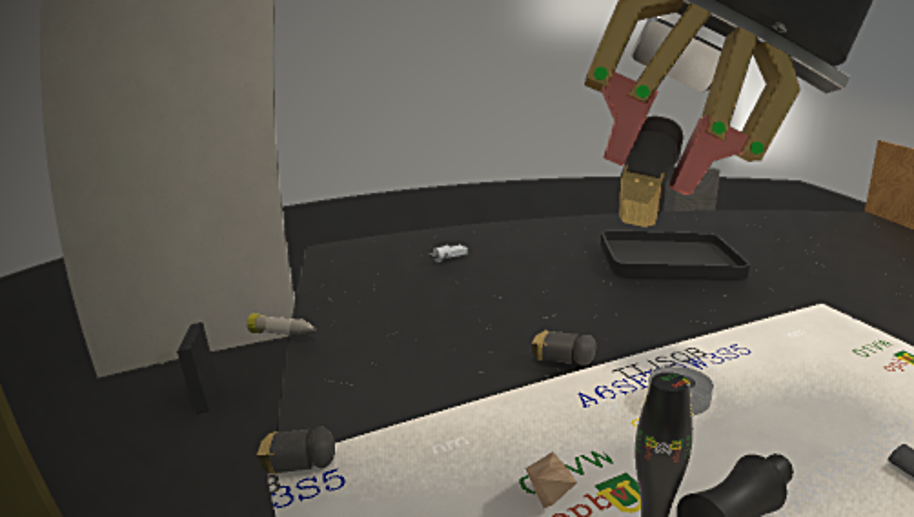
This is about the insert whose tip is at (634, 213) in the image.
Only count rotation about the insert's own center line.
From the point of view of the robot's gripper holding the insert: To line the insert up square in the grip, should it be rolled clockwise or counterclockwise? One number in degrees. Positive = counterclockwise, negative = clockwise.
17.4
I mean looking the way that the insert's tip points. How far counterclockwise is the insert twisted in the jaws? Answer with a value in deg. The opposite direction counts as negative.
-17.4
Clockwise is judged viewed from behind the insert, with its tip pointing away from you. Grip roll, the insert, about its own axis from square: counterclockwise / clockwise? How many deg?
Clockwise, 17.4°
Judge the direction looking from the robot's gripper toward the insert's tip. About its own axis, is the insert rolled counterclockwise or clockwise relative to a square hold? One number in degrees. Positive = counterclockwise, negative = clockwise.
-17.4
